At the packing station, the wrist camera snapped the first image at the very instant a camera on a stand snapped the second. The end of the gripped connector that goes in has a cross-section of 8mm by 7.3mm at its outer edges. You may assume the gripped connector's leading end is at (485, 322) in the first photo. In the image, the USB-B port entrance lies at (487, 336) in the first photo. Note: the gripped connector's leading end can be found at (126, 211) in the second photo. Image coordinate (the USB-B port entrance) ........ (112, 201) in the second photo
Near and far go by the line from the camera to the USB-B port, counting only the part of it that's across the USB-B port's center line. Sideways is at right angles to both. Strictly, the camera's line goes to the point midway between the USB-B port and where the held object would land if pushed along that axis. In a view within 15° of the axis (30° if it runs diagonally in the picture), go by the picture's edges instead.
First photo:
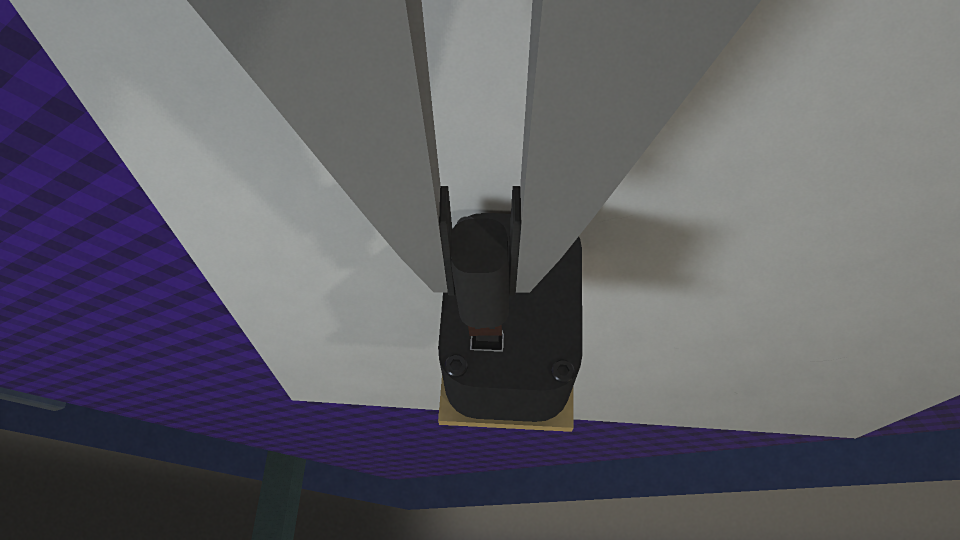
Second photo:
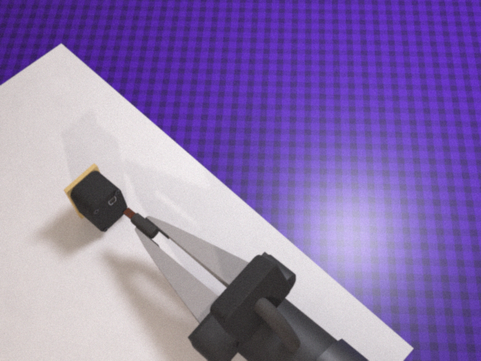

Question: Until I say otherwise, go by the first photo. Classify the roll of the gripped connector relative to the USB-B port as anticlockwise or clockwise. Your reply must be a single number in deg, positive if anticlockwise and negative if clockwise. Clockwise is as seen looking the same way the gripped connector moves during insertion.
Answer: +3

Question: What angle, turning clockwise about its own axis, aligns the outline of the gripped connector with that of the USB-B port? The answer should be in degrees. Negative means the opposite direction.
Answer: +3

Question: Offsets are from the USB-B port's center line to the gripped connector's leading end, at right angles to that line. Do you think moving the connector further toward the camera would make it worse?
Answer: Yes

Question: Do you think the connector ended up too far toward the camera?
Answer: Yes
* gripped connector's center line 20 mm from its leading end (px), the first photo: (482, 288)
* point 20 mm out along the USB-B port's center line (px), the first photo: (487, 309)
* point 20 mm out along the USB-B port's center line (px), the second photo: (125, 211)
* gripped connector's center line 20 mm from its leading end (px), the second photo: (140, 222)
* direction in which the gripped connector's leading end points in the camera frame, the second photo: [-0.77, -0.54, 0.34]
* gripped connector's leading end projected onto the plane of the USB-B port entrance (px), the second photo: (111, 198)
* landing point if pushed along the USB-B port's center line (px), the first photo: (486, 352)

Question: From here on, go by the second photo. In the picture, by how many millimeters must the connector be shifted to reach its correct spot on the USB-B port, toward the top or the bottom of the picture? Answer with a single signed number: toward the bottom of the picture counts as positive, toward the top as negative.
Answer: +1.1 mm

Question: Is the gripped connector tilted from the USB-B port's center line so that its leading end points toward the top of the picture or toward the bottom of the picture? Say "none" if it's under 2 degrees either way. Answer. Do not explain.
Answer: none
